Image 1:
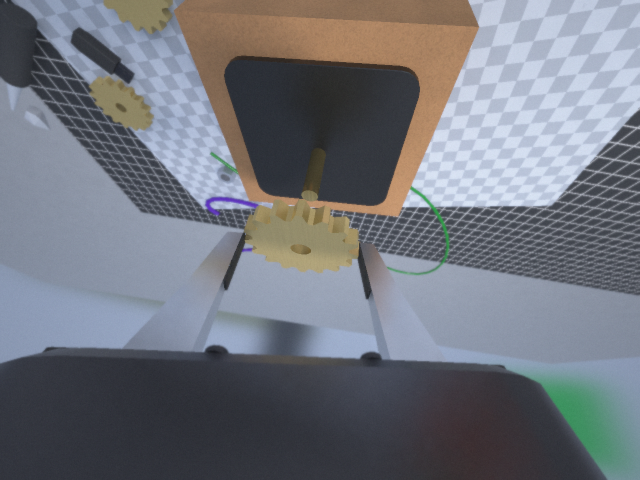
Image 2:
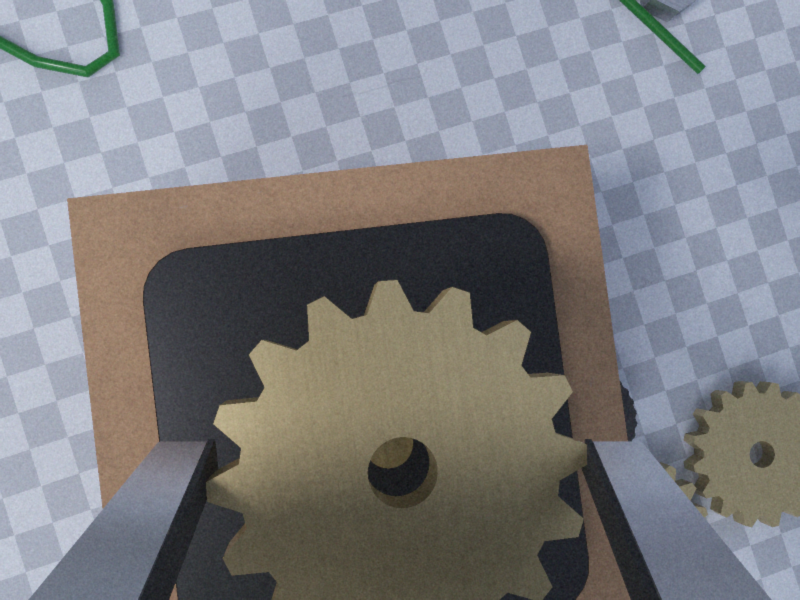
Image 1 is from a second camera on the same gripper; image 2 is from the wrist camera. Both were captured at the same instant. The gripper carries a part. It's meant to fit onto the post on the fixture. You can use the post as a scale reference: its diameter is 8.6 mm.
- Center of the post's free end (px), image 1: [309, 196]
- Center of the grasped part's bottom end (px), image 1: [303, 235]
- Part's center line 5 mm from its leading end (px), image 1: [301, 244]
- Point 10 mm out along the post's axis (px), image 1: [306, 211]
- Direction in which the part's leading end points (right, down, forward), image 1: [0.13, -0.85, 0.51]
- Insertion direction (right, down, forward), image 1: [0.13, -0.85, 0.51]
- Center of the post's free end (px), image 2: [388, 443]
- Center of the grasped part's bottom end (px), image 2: [396, 463]
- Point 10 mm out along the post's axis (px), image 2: [394, 452]
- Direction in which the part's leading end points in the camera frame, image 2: [-0.11, 0.04, 0.99]
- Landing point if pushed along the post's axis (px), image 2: [383, 440]
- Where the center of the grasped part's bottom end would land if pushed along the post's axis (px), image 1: [311, 197]
